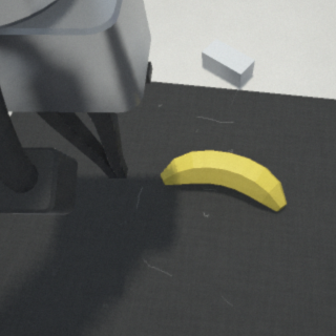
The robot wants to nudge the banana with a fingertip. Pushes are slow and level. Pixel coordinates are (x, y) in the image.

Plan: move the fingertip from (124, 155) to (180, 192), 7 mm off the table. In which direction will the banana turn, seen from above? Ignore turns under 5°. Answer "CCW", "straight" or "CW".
CCW

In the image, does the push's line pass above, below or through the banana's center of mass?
Below it

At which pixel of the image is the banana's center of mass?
(225, 173)

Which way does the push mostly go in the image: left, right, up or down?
right
